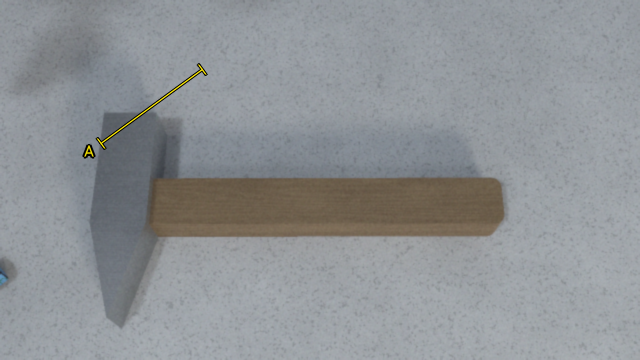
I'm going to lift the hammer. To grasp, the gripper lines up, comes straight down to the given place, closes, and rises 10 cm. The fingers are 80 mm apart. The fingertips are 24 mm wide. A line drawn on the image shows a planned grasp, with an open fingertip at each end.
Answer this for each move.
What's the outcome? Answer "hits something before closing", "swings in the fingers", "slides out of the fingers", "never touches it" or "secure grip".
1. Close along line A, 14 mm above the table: hits something before closing
